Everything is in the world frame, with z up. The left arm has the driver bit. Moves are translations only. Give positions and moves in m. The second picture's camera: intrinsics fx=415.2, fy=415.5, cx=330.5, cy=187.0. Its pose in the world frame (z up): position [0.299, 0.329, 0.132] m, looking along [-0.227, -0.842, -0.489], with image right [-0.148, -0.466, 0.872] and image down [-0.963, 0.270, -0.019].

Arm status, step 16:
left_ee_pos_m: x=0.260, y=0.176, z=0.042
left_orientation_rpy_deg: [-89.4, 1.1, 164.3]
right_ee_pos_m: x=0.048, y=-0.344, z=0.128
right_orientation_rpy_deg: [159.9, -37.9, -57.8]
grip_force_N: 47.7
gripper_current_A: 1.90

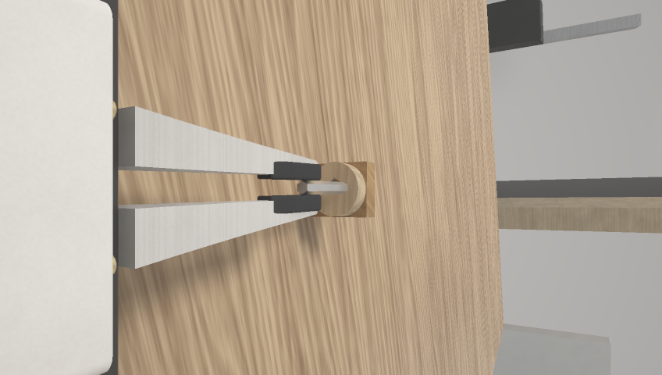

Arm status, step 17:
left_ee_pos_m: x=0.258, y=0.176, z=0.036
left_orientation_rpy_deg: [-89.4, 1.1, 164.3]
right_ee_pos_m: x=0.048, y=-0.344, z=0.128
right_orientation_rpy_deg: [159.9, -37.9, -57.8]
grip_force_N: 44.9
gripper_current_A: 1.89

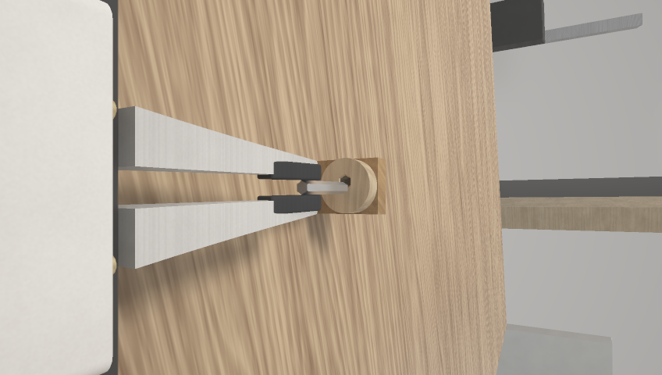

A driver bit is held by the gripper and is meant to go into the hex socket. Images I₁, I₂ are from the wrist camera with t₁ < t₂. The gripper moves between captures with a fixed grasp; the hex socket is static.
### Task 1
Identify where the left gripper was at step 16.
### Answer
x=0.260, y=0.176, z=0.042
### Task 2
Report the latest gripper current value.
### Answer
1.89 A
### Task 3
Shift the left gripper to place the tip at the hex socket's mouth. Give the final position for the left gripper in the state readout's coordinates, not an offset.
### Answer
x=0.261, y=0.172, z=0.036
